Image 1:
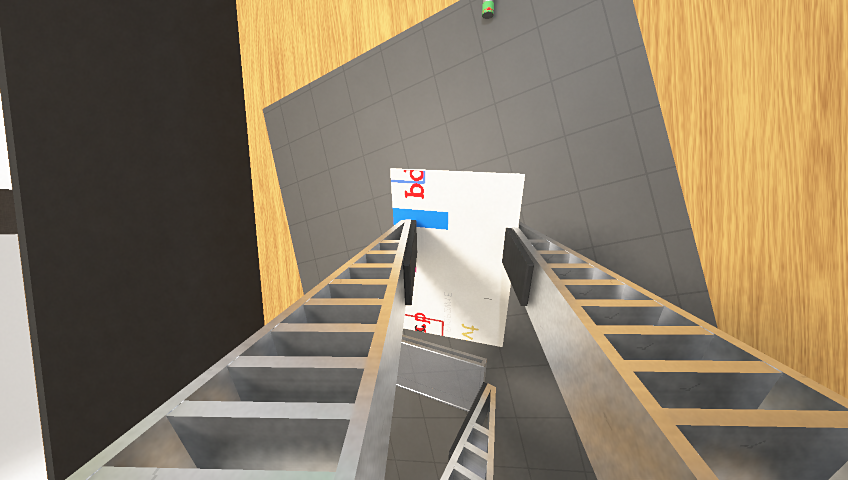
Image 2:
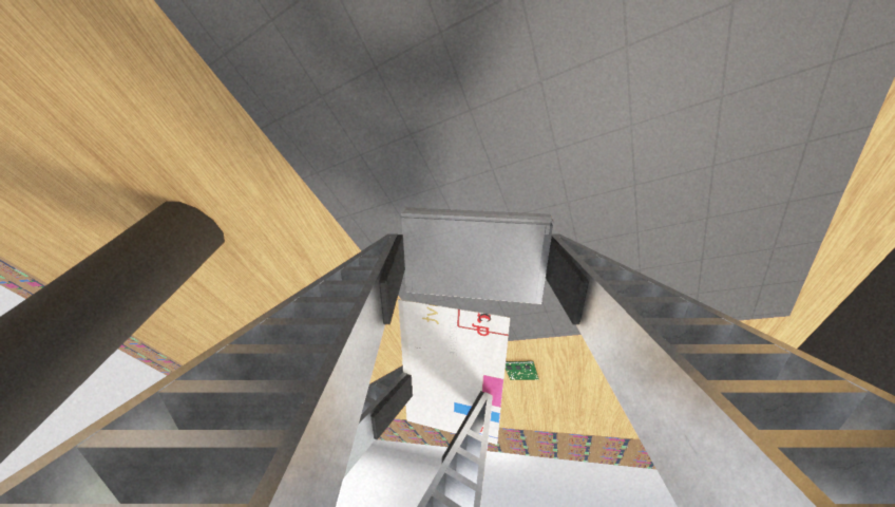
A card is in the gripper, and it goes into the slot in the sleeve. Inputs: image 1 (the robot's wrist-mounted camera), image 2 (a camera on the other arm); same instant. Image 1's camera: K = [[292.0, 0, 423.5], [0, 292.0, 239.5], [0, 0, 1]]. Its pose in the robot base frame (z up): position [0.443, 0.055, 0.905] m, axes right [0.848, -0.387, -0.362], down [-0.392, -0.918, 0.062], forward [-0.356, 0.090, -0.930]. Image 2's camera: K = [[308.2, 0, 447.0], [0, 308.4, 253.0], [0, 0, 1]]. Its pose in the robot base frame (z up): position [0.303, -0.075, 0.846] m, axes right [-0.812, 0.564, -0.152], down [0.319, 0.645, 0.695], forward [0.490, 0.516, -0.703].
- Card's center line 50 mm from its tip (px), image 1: [451, 251]
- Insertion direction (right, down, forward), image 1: [0.02, 0.91, 0.42]
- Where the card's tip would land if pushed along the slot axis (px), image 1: [448, 349]

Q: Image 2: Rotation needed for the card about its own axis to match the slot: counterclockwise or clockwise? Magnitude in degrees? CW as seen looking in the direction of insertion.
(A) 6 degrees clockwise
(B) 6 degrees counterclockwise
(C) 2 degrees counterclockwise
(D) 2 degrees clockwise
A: A

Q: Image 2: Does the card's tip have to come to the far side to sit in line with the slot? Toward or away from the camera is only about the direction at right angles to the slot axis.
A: No

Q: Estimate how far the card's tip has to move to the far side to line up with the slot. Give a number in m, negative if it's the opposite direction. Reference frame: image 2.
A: -0.0025
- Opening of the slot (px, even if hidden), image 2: [472, 294]
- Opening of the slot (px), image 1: [431, 346]
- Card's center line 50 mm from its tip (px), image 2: [450, 386]
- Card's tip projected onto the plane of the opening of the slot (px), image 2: [451, 291]

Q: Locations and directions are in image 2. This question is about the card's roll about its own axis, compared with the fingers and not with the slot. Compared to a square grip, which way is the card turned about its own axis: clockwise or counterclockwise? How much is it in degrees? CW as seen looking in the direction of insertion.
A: Clockwise, 14 degrees

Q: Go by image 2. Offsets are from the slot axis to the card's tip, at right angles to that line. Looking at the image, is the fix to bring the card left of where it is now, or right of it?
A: The fix is to bring it right.

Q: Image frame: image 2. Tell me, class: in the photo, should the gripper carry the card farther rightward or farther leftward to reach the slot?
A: It should carry it farther rightward.
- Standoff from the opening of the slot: 0.0090 m
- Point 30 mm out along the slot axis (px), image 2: [470, 347]
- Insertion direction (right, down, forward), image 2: [0.00, -0.91, -0.41]
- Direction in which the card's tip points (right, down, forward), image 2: [0.00, -0.91, -0.41]
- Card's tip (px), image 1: [449, 336]

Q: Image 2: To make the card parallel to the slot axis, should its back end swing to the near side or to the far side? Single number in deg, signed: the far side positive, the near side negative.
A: 0
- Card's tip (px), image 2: [451, 307]

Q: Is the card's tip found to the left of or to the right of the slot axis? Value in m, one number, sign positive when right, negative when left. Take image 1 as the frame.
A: 0.0095

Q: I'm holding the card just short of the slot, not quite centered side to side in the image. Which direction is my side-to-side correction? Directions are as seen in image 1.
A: Leftward.
